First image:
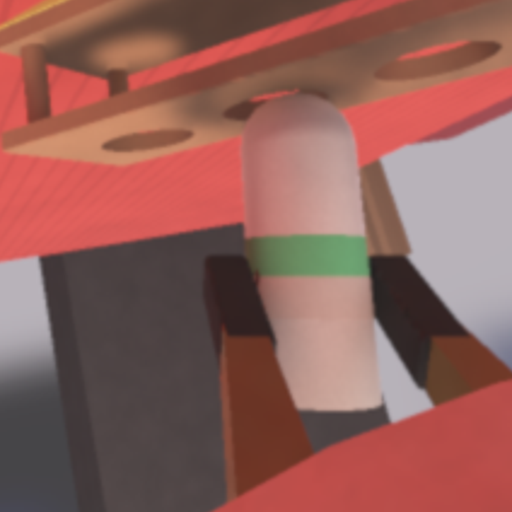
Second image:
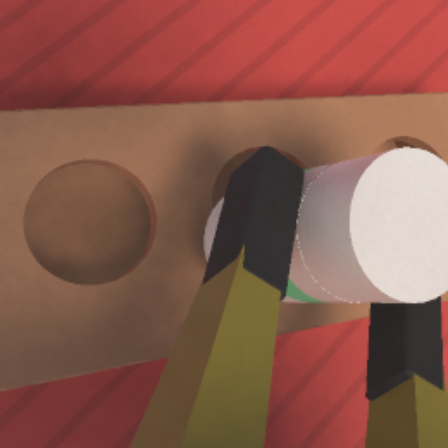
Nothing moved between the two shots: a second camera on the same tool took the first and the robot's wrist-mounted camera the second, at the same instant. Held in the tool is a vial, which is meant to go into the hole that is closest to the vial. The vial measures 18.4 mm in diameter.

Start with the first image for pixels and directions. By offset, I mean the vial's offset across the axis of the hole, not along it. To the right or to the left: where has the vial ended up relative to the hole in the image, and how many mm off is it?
To the right, 3 mm
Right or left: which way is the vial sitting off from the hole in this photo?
right
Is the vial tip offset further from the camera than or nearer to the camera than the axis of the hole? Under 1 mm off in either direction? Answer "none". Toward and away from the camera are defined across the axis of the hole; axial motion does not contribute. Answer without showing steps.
nearer
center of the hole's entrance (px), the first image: x=274, y=106
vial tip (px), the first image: x=293, y=95
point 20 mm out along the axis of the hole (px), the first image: x=297, y=218
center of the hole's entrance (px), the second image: x=267, y=202
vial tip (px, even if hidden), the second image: x=238, y=243
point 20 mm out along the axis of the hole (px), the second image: x=316, y=183
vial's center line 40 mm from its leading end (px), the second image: x=381, y=227
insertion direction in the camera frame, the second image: [-0.51, 0.19, 0.84]
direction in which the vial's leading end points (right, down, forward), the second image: [-0.61, 0.13, 0.78]
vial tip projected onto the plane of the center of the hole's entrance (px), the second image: x=237, y=244
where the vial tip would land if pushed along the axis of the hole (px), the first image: x=292, y=92
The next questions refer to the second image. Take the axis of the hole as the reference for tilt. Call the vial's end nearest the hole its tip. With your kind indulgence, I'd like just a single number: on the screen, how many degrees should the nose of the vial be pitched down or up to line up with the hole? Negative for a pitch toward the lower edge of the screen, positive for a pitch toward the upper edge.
-5°
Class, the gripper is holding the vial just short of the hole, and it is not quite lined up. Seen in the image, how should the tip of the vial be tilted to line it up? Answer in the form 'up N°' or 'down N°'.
down 5°
